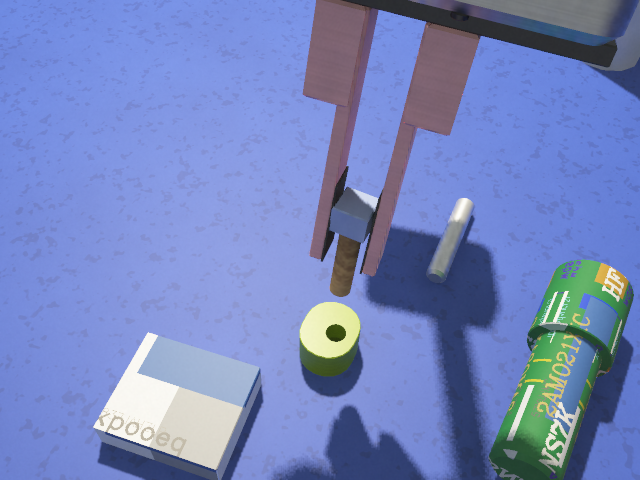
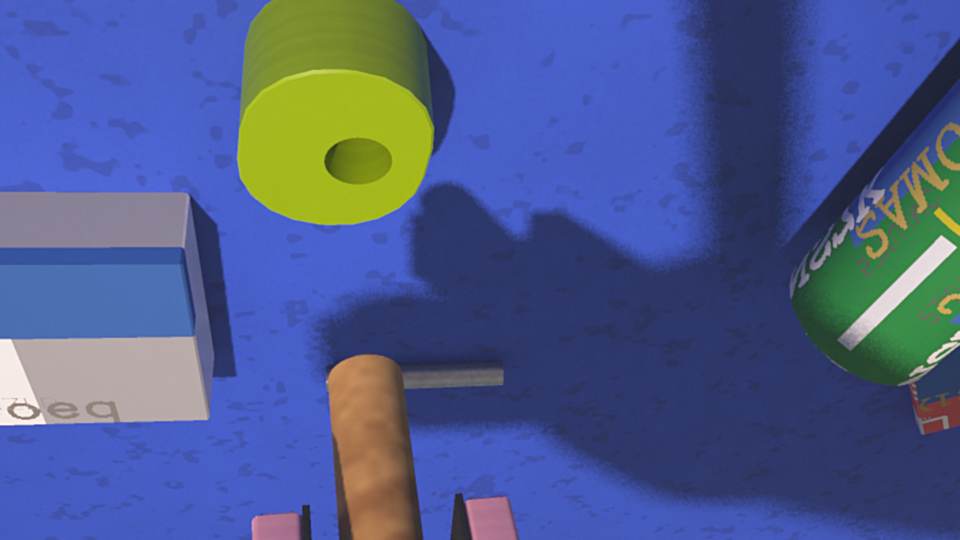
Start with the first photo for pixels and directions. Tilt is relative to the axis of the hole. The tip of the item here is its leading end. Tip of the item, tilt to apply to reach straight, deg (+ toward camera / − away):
-5°
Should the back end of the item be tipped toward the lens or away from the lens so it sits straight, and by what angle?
Toward the lens, 5°
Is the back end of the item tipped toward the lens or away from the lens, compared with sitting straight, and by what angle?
Away from the lens, 5°
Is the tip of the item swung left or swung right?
It's swung left.
